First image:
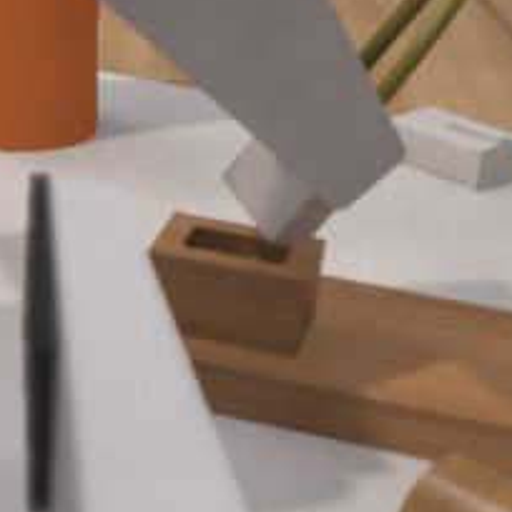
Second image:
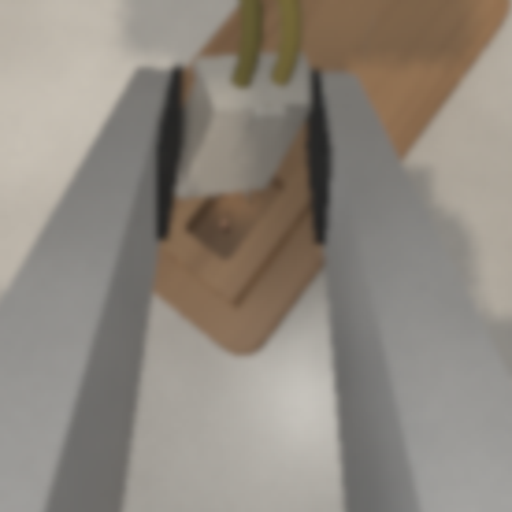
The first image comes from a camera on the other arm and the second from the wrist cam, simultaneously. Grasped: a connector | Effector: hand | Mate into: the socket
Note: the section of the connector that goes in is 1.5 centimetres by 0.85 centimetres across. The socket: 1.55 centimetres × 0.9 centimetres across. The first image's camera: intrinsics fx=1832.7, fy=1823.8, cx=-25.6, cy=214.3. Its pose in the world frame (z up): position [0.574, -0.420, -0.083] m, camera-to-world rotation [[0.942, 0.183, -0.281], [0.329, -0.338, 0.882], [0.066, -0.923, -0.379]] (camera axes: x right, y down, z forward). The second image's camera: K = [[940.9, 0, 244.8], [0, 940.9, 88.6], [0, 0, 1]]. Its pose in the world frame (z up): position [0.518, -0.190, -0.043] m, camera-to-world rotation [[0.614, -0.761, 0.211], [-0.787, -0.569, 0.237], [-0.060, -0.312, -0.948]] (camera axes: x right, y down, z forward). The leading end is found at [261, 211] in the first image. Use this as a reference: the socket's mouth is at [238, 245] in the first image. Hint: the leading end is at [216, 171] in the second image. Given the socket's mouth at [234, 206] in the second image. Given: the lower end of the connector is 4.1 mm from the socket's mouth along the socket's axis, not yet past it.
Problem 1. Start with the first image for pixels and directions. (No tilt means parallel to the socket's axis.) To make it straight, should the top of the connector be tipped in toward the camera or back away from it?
It should be tipped 8 degrees back away from the camera.

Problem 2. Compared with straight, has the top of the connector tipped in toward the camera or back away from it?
It has tipped 8 degrees in toward the camera.

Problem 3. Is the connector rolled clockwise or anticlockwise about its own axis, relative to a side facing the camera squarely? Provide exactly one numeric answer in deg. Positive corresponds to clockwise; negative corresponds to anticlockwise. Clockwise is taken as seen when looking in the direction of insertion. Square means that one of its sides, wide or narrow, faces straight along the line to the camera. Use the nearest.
31

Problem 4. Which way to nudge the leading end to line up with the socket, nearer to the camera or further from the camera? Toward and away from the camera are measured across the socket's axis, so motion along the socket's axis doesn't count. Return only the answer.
Nearer

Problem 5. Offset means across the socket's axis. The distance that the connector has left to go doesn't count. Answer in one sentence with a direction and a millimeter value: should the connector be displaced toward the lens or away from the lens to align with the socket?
It should be displaced 4.7 mm toward the lens.

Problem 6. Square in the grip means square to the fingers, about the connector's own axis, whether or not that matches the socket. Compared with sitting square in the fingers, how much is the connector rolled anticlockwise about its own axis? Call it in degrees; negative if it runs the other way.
20

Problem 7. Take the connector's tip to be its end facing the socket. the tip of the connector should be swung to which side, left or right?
right

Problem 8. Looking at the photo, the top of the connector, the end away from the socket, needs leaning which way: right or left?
left

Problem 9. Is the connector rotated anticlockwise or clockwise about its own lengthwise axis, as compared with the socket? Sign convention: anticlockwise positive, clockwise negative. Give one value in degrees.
-36
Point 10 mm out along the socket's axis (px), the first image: [246, 183]
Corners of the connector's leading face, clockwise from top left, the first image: [218, 175], [254, 178], [305, 248], [269, 246]
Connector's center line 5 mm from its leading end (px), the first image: [281, 188]
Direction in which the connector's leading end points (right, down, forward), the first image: [-0.50, 0.70, 0.52]
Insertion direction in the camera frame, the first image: [-0.07, 0.92, 0.38]
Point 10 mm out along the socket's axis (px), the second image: [230, 193]
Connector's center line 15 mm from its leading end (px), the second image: [244, 113]
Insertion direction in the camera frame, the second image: [0.06, 0.31, 0.95]
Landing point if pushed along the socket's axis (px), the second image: [218, 176]
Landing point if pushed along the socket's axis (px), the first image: [258, 236]

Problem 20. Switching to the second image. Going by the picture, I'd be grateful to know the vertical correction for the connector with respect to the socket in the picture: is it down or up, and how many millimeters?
Down, 4.8 mm

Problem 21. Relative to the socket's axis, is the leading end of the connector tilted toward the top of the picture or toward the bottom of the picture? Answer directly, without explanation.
Down

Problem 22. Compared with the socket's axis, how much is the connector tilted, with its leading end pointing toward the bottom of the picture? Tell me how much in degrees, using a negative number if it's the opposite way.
21
